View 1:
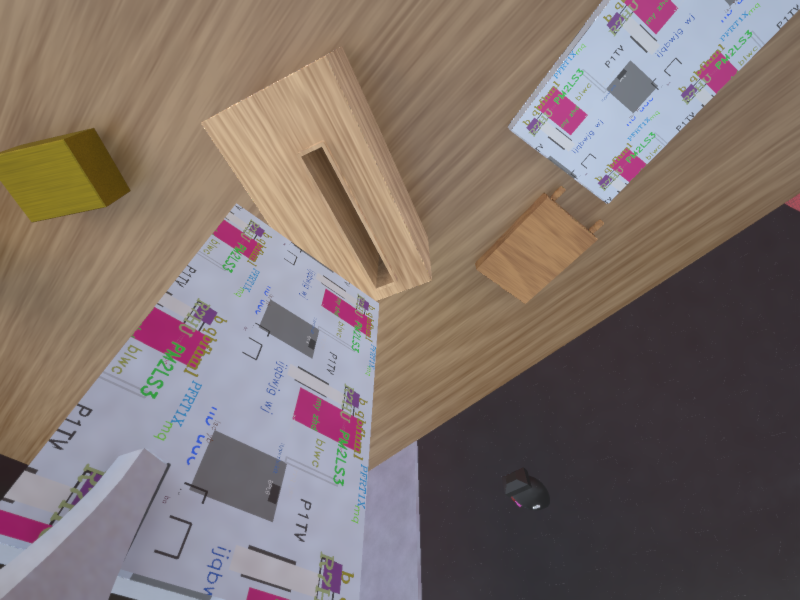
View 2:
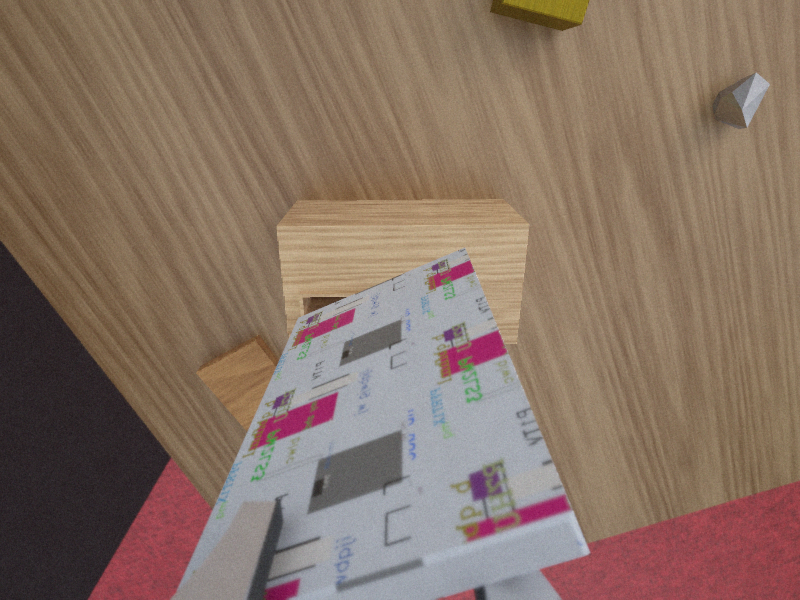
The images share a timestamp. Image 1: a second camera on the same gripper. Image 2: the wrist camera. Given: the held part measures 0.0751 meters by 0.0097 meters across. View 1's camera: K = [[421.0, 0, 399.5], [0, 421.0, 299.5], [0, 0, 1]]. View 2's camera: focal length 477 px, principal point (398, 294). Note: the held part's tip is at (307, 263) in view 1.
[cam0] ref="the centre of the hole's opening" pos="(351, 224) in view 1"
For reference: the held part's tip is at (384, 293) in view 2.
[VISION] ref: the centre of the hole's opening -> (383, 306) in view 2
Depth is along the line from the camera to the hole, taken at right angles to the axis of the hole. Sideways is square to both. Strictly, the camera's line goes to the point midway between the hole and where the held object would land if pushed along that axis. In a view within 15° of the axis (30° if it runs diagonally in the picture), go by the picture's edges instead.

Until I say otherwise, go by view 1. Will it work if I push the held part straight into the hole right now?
Not yet. Roll the held part 24 degrees clockwise, as seen from its rear end. Move the held part 13.8 mm right and 12.3 mm toward the camera. Then slide it straight in.
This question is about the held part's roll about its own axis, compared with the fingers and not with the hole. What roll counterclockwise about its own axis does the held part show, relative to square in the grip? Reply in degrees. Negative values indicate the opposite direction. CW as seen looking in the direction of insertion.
24
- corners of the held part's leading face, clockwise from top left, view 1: (236, 204), (377, 303), (366, 313), (227, 218)
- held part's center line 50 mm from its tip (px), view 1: (281, 337)
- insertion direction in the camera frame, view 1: [0.01, -0.57, 0.82]
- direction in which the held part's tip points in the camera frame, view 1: [0.00, -0.58, 0.81]
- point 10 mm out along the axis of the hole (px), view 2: (382, 315)
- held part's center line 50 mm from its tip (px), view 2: (379, 355)
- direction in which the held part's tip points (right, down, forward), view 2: [0.00, -0.40, 0.92]
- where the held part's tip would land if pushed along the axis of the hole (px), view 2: (384, 270)
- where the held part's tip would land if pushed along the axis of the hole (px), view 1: (317, 237)
